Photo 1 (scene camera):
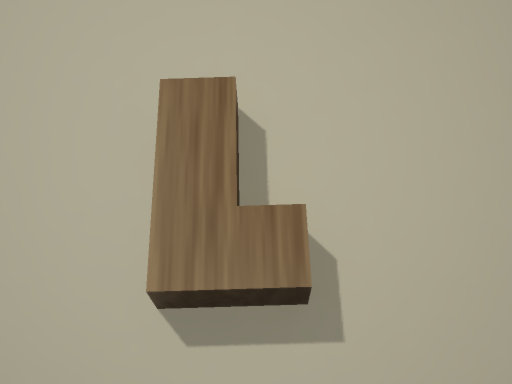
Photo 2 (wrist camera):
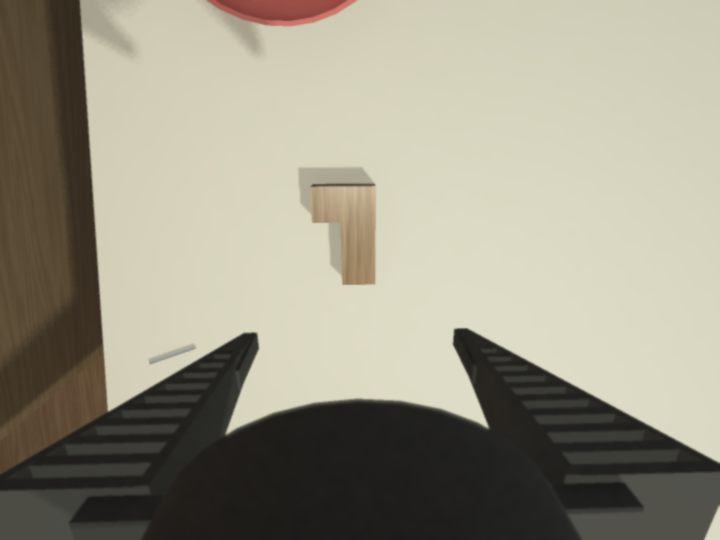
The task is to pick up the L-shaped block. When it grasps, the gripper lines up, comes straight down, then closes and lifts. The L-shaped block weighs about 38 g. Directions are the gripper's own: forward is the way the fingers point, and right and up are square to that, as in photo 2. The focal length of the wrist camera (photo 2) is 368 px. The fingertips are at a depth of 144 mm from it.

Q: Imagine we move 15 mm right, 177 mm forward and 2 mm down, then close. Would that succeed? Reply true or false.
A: true

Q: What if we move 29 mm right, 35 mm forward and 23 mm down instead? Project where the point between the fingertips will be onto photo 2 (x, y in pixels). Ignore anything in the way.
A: (413, 341)

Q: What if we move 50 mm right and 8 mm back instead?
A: (491, 346)

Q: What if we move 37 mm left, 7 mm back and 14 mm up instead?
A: (252, 314)

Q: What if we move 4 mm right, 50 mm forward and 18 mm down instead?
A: (363, 318)
